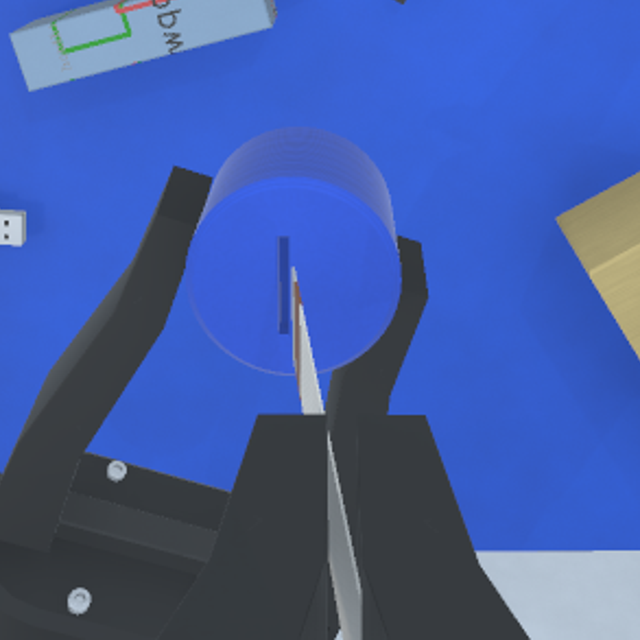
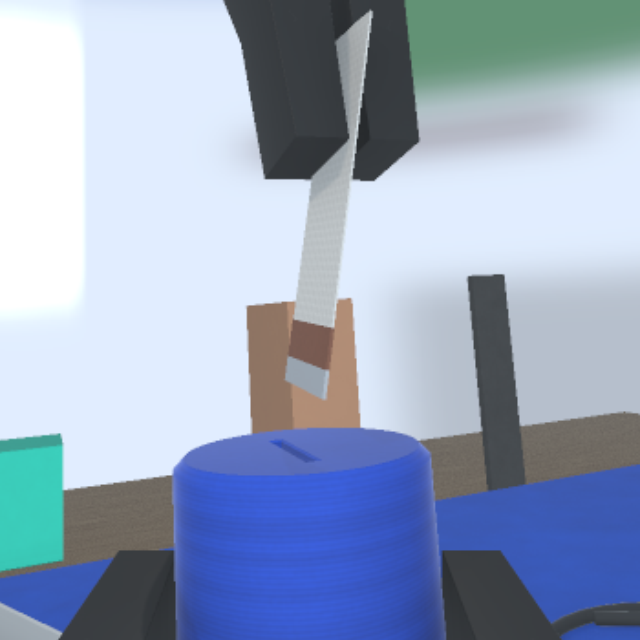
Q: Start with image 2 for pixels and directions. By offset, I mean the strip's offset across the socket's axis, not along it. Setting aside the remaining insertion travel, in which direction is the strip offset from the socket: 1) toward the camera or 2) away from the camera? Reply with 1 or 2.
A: 2

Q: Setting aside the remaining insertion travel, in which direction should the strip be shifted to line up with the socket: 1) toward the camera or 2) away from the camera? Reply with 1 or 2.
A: 1

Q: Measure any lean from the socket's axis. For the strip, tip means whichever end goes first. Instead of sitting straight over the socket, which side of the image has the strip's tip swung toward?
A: Left

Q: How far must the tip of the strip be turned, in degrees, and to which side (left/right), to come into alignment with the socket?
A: 11 degrees, right

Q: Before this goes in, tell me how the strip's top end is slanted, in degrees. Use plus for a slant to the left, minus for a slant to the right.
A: -11°

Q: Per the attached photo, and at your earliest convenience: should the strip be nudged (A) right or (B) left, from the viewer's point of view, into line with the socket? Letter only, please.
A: B

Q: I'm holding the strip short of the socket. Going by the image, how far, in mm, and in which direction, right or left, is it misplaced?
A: 2.1 mm, right
